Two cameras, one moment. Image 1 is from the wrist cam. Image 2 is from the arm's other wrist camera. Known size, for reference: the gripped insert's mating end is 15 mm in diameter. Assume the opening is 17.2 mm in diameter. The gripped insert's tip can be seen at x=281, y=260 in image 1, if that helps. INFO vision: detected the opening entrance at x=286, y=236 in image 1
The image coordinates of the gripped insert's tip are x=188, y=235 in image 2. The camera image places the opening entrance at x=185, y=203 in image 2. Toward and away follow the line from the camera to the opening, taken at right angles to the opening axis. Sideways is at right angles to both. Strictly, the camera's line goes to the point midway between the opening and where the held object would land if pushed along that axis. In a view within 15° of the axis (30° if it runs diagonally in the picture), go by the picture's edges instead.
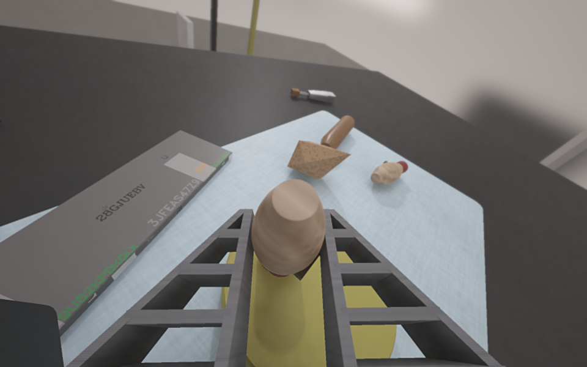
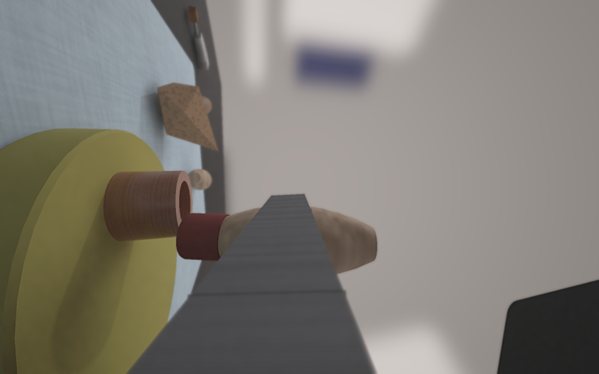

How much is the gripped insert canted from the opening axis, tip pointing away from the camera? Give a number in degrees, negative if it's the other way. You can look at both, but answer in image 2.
15
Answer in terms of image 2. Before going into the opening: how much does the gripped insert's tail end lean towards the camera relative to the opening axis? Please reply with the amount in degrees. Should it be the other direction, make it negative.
15
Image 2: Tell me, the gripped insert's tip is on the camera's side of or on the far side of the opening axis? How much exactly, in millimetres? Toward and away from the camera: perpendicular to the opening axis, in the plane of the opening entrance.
11.1 mm to the camera's side
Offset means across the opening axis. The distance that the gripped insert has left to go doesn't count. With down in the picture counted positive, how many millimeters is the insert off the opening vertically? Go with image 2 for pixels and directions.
11.4 mm
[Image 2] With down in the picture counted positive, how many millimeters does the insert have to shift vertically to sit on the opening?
-11.4 mm
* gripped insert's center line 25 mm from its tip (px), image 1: x=284, y=244
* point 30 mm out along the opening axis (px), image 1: x=304, y=200
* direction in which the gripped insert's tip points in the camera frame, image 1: [-0.10, 0.54, 0.83]
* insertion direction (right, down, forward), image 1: [-0.28, 0.69, 0.66]
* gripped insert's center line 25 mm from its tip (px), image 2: x=264, y=238
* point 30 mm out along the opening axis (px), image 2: x=264, y=199
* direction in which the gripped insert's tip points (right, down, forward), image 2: [-1.00, -0.04, 0.02]
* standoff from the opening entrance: 3.5 mm
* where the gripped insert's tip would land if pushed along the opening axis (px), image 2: x=176, y=236
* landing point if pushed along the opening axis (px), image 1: x=279, y=263
